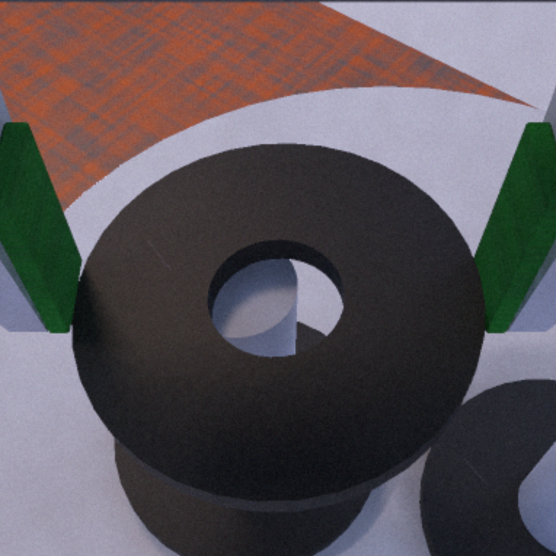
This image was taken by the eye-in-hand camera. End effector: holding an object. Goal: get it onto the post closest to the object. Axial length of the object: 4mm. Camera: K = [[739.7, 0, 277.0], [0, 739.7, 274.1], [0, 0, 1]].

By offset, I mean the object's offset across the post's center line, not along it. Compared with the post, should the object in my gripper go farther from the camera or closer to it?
It should go farther from the camera.

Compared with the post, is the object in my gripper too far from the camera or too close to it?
It's too close to the camera.

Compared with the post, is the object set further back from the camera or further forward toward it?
Further forward

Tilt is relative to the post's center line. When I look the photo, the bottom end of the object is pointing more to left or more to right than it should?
right

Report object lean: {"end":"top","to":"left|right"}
{"end":"top","to":"left"}

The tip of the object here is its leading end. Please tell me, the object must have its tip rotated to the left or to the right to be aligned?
To the left.

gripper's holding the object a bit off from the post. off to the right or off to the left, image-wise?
to the right

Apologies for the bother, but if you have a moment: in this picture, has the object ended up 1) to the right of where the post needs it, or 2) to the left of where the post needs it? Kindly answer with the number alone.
1
